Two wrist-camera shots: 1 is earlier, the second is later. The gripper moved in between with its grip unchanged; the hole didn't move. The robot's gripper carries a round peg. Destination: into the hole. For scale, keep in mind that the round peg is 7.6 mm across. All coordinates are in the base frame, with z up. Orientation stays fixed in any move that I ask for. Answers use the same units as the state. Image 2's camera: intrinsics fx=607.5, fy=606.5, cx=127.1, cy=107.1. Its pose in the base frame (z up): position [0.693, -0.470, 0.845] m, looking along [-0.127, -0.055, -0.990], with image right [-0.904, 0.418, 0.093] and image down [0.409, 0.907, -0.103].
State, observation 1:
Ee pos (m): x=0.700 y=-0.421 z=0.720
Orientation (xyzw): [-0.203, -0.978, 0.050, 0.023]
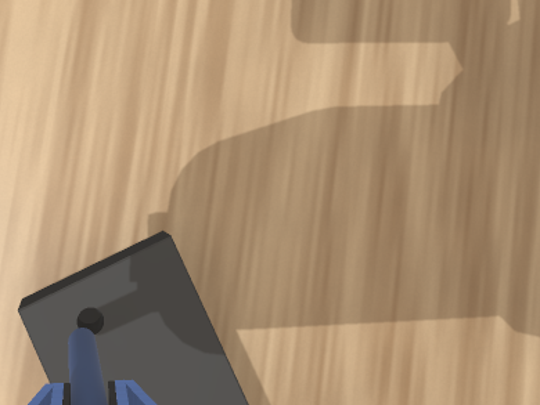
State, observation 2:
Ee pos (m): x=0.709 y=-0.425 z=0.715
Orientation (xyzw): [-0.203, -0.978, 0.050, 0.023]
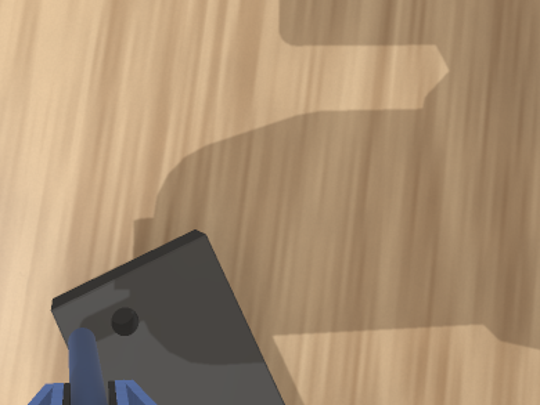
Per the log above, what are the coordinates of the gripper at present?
x=0.709 y=-0.425 z=0.715

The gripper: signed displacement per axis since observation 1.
x=0.009 y=-0.004 z=-0.005

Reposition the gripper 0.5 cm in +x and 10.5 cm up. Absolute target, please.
x=0.714 y=-0.425 z=0.820
